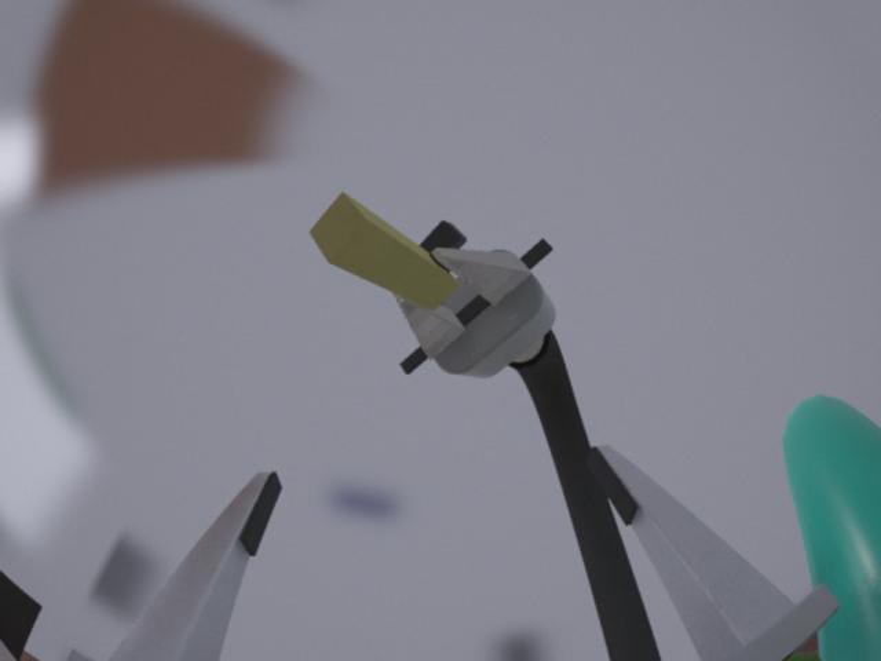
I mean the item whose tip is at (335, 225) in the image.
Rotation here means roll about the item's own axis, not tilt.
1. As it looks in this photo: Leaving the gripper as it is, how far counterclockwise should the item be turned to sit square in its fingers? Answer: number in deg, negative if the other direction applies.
-3.8
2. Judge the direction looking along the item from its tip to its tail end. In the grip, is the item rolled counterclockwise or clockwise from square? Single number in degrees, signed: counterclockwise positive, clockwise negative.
3.8
